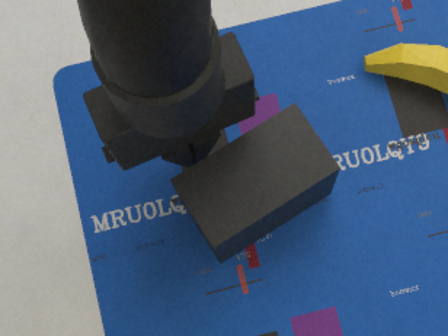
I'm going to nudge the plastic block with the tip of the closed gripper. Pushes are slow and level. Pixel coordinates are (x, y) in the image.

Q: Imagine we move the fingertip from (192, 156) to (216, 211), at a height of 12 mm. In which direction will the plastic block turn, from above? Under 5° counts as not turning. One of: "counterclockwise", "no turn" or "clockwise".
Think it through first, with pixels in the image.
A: In the image, it goes mostly down.
The center of mass is at (256, 187). Projected to the push's height, it's at (256, 195).
The push's line passes left of the center of mass.
Pushing down, left of the center of mass, turns it counterclockwise.
Answer: counterclockwise
